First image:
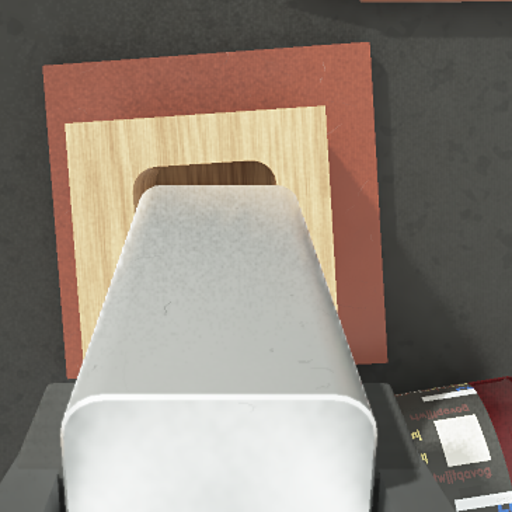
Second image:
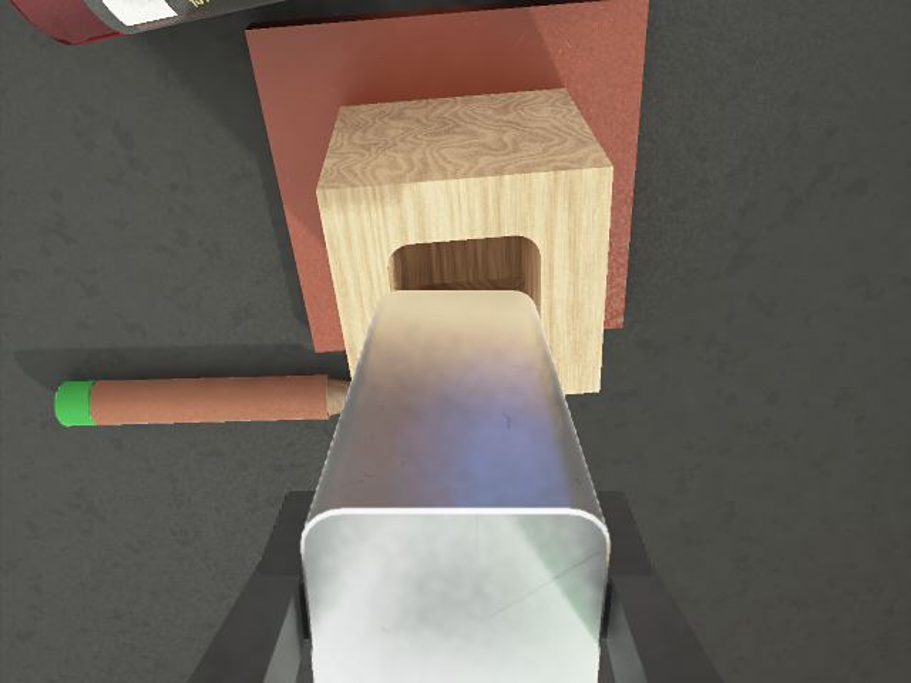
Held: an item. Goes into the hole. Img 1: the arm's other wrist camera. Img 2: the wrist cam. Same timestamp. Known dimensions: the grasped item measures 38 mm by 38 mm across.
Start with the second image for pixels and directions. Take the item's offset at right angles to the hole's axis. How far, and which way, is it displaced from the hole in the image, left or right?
4.4 mm left

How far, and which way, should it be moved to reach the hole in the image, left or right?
4.4 mm right

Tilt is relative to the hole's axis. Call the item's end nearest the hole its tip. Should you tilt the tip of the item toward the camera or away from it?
toward

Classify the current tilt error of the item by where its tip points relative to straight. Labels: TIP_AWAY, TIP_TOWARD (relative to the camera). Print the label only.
TIP_AWAY

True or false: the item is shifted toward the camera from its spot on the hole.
True

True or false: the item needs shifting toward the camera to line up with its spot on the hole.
False

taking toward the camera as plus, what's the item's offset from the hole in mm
+2.1 mm

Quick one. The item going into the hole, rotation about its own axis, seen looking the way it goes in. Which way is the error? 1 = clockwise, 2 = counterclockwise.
1

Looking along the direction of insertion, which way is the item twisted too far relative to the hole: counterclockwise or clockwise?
clockwise

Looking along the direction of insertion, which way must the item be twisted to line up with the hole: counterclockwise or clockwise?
counterclockwise
